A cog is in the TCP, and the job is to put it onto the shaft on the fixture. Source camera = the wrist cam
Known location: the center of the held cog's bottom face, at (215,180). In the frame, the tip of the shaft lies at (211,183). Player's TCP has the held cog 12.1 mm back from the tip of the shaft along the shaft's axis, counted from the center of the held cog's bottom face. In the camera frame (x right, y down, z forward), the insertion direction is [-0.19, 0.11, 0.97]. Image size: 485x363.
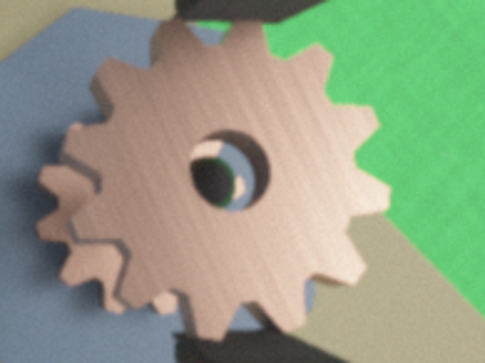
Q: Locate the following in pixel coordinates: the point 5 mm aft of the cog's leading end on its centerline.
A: (223,174)
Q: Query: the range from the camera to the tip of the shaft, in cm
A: 15.4 cm
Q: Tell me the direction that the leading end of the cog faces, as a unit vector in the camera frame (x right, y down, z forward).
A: [-0.15, 0.17, 0.97]
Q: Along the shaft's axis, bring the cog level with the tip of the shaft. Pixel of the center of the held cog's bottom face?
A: (194,187)
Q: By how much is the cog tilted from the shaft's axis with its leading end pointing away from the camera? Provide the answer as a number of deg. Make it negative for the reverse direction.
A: +2
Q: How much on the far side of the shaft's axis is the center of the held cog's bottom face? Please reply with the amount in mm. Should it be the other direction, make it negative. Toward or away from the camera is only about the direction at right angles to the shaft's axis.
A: -3.3
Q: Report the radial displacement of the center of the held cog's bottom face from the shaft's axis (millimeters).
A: 3.3 mm
